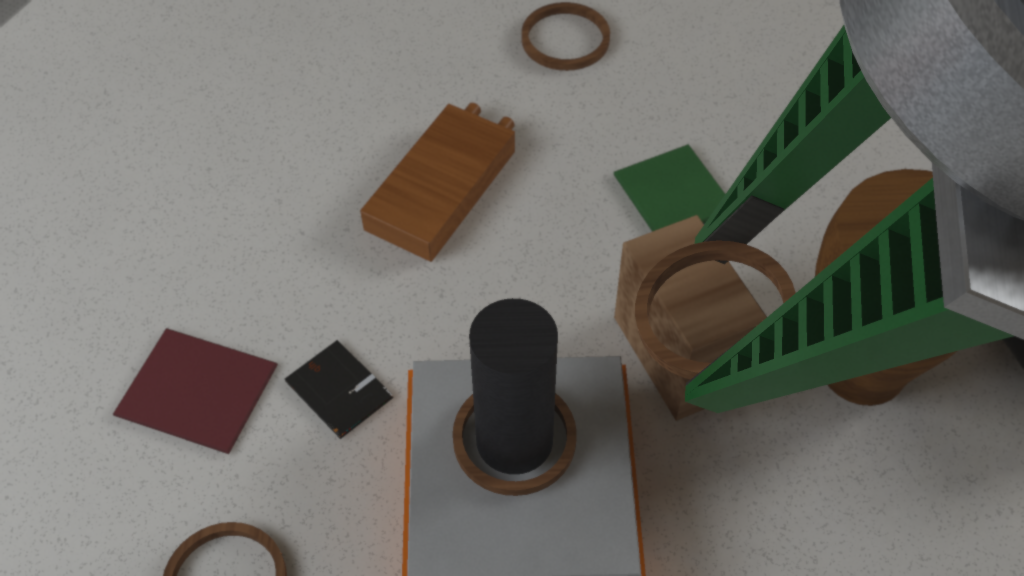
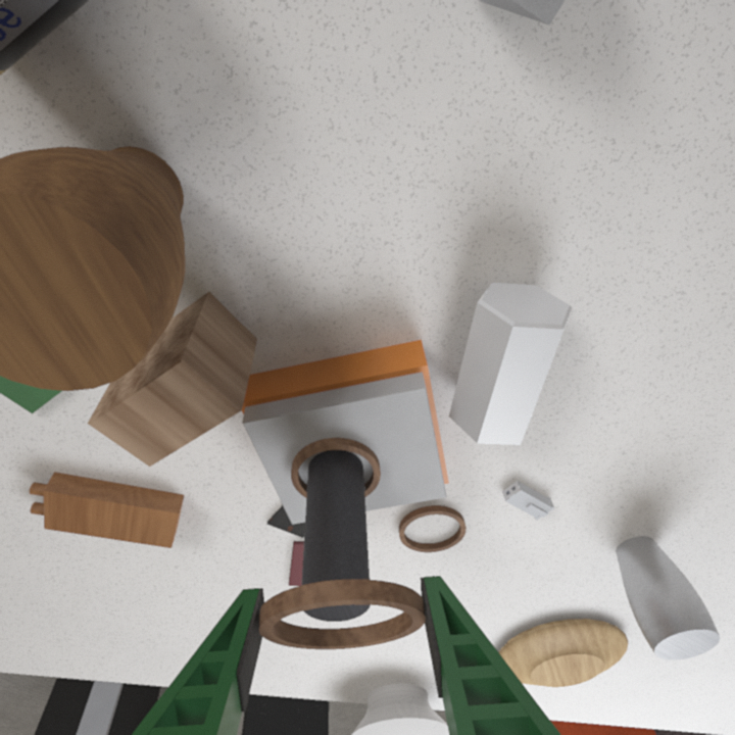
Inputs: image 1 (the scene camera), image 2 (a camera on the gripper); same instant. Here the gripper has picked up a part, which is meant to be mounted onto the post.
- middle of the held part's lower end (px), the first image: (715, 314)
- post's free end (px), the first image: (513, 335)
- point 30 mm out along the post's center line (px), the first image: (513, 271)
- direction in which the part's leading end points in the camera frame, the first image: [0.21, 0.57, 0.79]
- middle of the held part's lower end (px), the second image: (342, 608)
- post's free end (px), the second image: (335, 603)
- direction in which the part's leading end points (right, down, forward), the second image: [-0.07, -0.74, 0.67]
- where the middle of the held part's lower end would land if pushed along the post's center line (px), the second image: (341, 508)
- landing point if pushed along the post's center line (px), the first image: (700, 375)
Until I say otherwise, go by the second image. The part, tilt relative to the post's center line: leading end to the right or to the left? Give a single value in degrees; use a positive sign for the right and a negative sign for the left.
-2
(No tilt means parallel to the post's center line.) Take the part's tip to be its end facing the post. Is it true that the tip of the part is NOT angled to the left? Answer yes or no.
no
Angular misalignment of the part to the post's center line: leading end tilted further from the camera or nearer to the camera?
nearer
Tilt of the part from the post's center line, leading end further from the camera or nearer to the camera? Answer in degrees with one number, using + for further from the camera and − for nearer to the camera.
-12
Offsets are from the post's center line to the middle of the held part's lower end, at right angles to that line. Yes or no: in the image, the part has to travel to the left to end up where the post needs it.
Yes
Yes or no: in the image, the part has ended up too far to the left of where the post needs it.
No
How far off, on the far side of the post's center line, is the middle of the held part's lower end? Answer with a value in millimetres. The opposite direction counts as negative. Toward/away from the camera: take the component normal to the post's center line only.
-51.8
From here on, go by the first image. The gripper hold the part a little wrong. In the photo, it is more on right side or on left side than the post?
Right side
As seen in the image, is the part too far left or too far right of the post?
Too far right
